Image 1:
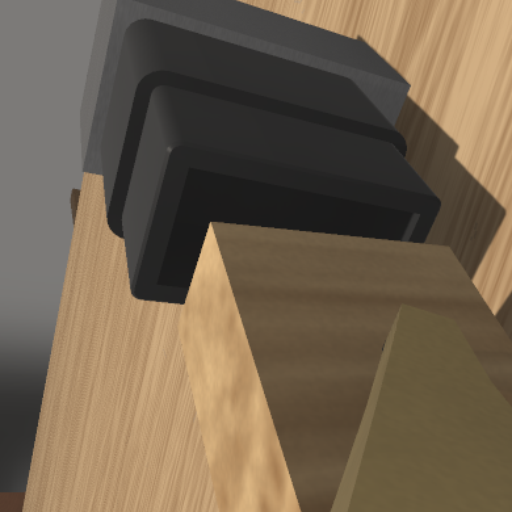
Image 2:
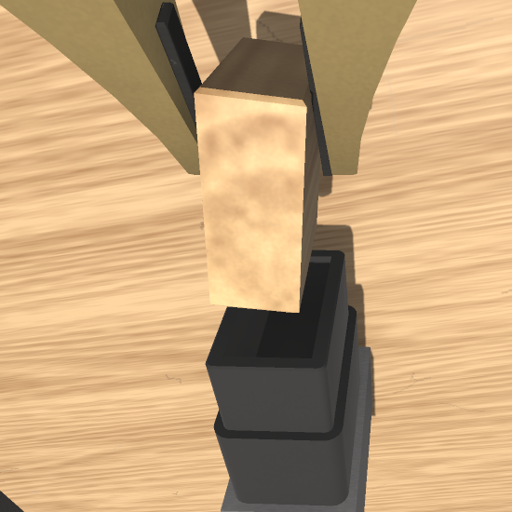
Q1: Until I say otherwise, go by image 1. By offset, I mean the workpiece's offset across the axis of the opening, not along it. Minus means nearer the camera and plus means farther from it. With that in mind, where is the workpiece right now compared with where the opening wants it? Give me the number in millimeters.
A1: -1.0 mm

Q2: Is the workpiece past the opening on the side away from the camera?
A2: No

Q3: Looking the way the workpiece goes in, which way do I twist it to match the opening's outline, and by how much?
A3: Clockwise, 1.9°

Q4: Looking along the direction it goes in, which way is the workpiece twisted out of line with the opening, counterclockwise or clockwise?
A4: It's twisted 1.9° counterclockwise out of line.

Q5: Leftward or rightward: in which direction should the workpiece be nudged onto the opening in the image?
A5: Leftward

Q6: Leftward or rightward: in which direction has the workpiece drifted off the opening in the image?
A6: Rightward

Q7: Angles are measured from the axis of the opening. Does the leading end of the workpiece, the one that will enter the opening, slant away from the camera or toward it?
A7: toward
